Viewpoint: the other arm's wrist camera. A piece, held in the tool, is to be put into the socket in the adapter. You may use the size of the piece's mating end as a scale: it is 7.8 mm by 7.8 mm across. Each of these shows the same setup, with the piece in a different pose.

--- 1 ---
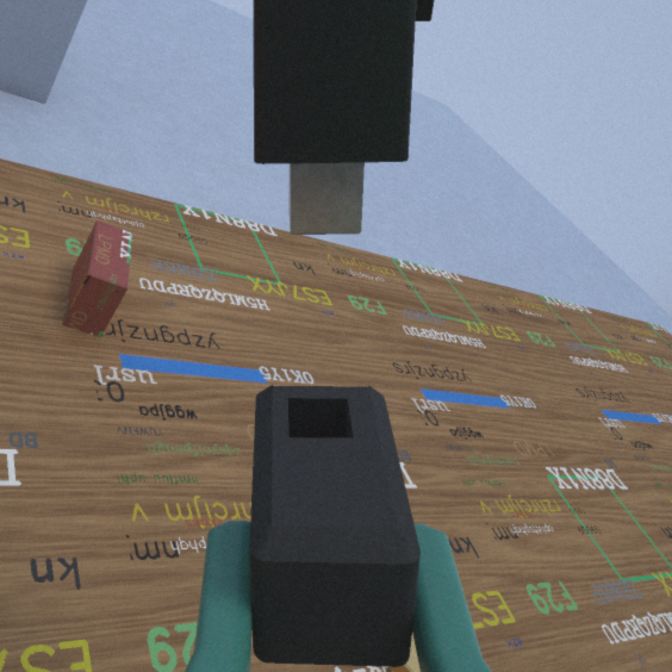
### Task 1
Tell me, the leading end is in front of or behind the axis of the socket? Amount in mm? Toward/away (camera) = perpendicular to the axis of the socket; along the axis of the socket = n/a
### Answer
0 mm
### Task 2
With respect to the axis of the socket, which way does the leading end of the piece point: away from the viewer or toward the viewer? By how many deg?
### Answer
0°
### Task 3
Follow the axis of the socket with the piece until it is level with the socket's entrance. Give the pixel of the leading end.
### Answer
(319,417)
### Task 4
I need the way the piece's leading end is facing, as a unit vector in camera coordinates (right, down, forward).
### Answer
[0.03, 0.91, 0.41]
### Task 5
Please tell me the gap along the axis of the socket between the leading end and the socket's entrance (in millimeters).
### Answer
28 mm

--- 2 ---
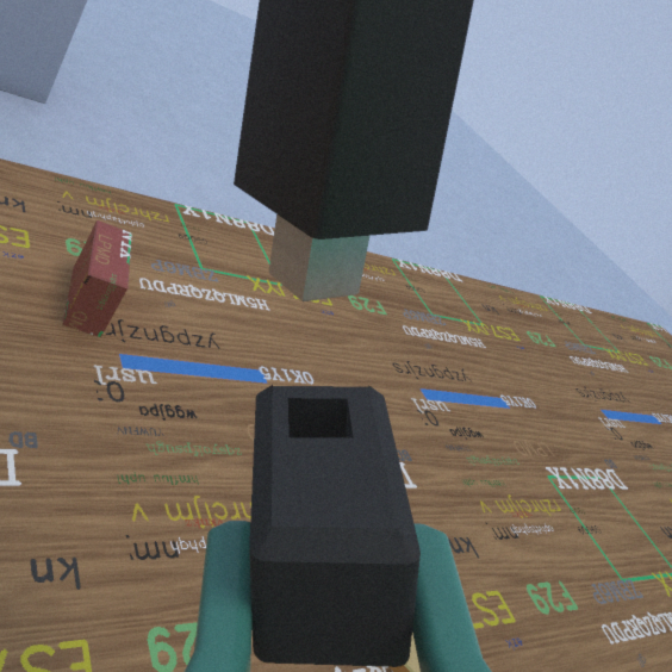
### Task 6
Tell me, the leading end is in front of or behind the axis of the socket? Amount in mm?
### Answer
In front, 1 mm
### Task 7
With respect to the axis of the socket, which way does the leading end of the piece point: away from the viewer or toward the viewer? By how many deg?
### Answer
Toward, 4°
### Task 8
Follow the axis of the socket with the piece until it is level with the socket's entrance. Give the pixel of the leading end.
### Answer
(310,420)
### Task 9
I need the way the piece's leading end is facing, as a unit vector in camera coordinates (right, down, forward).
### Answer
[-0.11, 0.93, 0.36]
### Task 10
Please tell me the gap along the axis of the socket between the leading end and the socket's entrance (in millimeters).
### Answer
20 mm

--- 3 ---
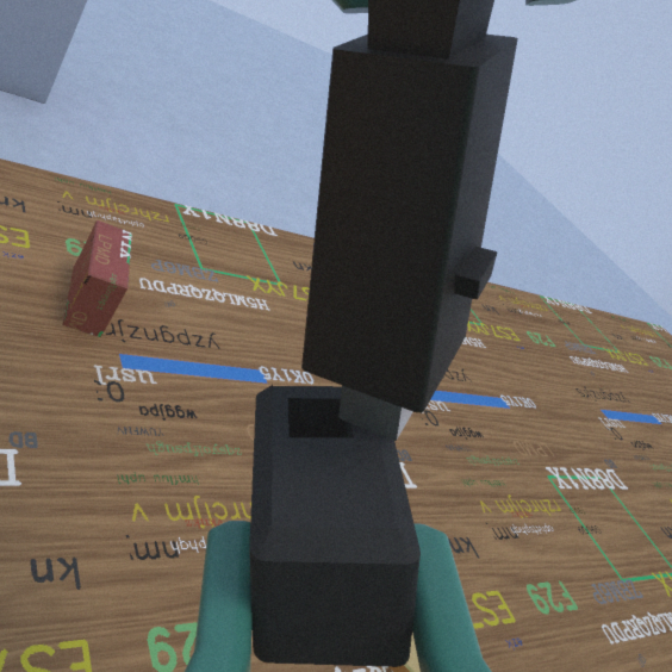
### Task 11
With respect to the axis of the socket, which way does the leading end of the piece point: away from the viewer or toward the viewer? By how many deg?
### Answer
Away, 2°
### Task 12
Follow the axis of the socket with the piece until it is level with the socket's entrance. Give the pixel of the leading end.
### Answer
(377,416)
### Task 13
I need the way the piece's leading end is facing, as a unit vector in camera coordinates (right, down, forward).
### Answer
[-0.01, 0.89, 0.45]
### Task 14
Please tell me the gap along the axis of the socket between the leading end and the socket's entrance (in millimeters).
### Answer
0 mm

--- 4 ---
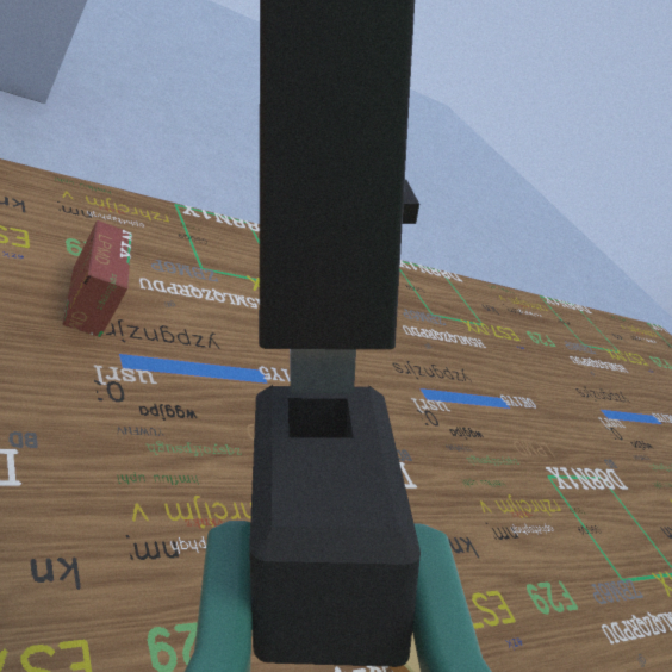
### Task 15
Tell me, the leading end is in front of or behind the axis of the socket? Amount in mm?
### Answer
0 mm
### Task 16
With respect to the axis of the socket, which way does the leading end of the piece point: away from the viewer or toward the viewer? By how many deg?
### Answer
0°
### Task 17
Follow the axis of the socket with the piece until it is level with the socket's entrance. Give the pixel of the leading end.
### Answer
(319,417)
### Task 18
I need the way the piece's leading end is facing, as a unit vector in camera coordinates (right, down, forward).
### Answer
[0.03, 0.91, 0.41]
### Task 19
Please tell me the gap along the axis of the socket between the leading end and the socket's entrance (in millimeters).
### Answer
7 mm

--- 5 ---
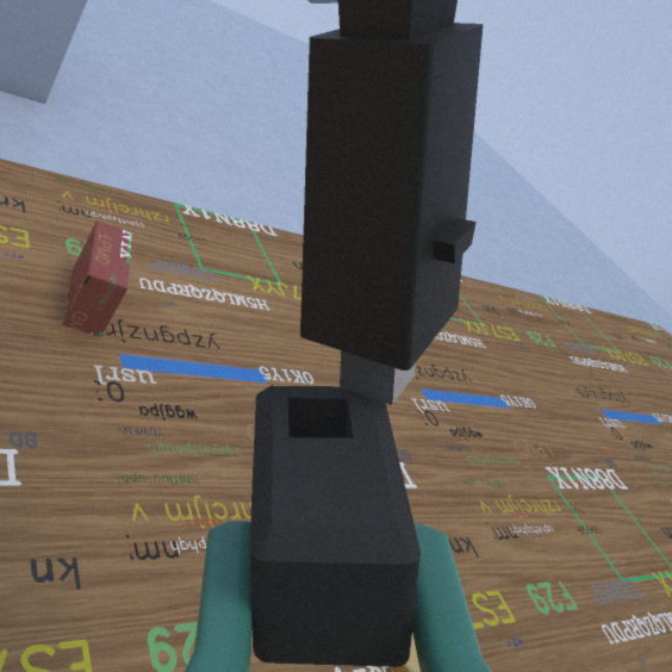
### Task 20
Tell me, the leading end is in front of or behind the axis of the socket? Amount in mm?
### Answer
Behind, 8 mm
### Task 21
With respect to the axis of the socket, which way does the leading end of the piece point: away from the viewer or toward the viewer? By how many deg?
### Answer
0°
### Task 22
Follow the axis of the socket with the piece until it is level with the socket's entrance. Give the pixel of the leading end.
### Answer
(377,385)
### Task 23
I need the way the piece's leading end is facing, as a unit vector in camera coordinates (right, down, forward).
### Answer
[0.03, 0.91, 0.41]
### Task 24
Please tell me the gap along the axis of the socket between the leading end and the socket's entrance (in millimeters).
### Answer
0 mm
